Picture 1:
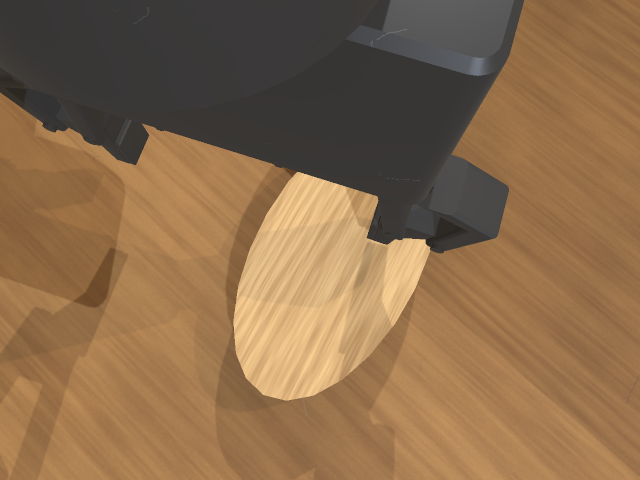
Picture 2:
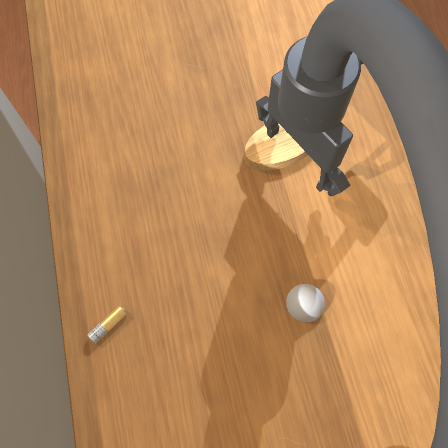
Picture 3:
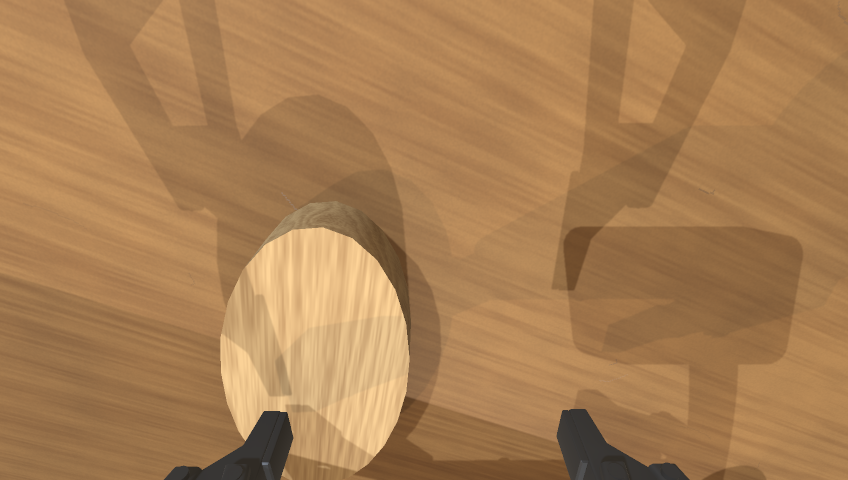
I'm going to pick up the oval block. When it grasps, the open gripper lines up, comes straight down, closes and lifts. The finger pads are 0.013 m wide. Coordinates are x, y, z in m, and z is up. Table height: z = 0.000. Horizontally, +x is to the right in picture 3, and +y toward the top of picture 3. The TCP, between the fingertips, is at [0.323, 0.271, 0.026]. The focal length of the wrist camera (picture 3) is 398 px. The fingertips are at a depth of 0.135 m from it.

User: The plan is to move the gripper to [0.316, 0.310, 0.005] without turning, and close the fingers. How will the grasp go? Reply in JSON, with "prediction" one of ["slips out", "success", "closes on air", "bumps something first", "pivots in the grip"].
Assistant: {"prediction": "bumps something first"}
